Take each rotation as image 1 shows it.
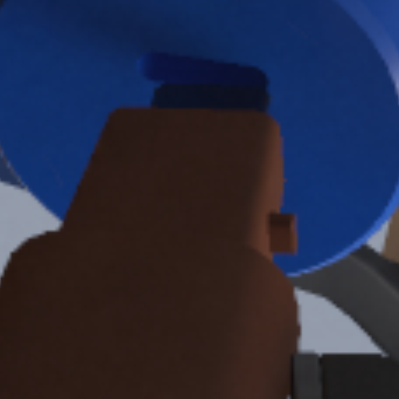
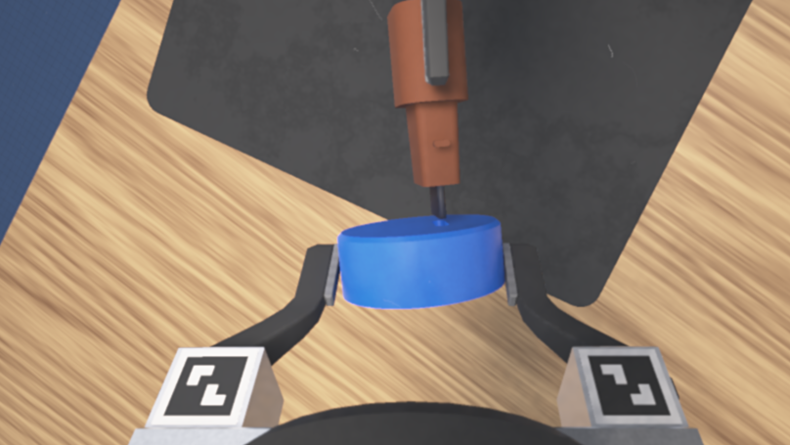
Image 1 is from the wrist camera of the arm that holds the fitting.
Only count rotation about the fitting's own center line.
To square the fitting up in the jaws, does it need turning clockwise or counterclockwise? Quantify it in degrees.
Clockwise, 6 degrees
